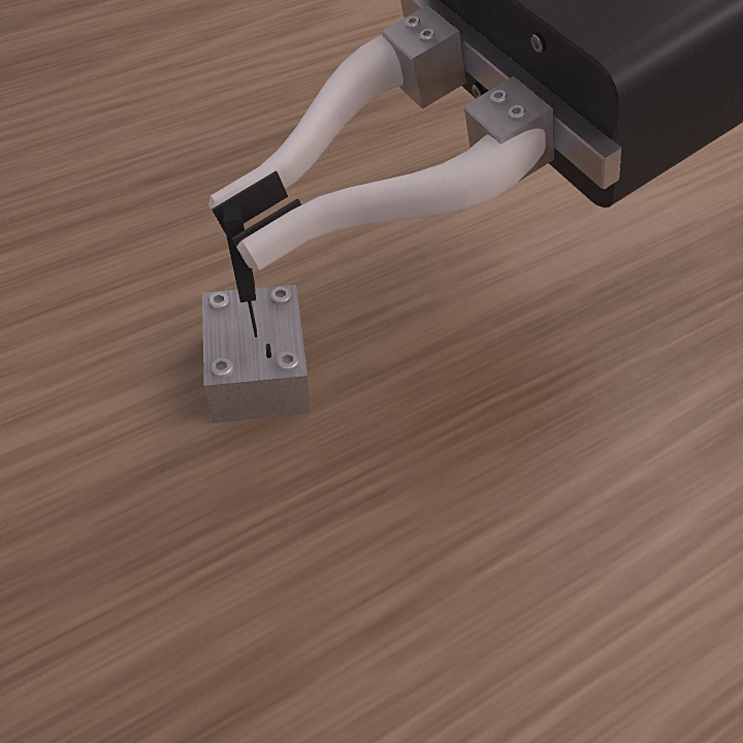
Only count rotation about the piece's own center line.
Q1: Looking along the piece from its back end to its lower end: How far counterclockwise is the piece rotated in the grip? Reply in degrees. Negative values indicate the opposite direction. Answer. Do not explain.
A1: -21

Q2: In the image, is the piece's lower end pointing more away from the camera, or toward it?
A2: Away

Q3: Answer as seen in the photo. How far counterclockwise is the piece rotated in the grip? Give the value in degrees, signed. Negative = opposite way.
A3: -21
